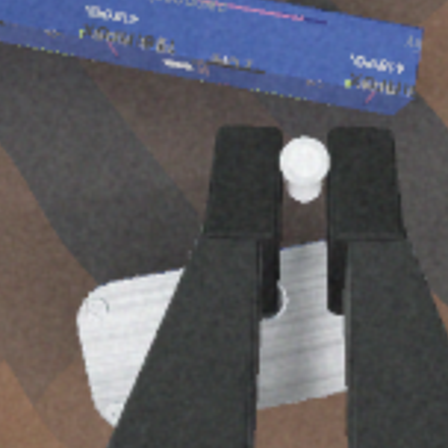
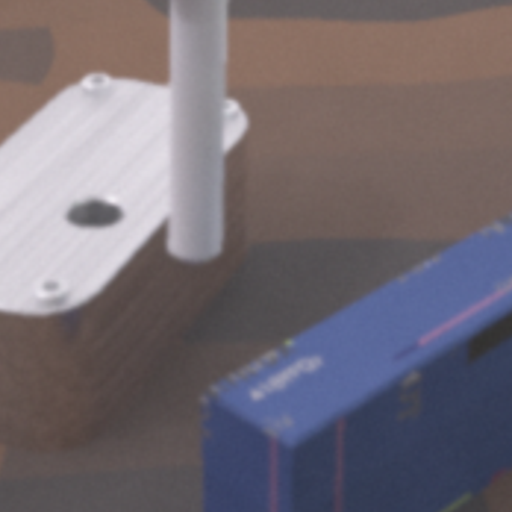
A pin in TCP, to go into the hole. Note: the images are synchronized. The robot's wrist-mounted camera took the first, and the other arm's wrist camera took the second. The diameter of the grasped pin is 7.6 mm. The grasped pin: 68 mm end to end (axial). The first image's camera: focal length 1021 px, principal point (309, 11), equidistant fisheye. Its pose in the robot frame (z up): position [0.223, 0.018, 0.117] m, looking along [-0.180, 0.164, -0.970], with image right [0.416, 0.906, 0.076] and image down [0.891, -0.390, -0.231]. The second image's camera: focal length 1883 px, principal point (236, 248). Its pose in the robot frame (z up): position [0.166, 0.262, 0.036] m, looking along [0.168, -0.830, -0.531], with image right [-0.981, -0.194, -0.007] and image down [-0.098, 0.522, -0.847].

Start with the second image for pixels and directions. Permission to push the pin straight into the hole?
Not yet. Tilt the pin's rear end 2.1° to the left and 3.5° toward the viewer, pivoting on its leading end. Shift the pin 14.6 mm to the left and 22.9 mm away from the viewer. Then slide it straight in.
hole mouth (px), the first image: (264, 299)
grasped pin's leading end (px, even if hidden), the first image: (304, 184)
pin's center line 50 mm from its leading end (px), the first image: (304, 169)
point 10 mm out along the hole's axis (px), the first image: (266, 302)
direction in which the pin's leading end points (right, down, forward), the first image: [-0.01, 0.22, 0.98]
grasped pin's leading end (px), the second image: (194, 255)
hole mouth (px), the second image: (95, 212)
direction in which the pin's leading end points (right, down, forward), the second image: [-0.03, 0.88, 0.48]
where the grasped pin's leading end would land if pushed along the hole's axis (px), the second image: (195, 289)
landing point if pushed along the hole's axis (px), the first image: (302, 186)
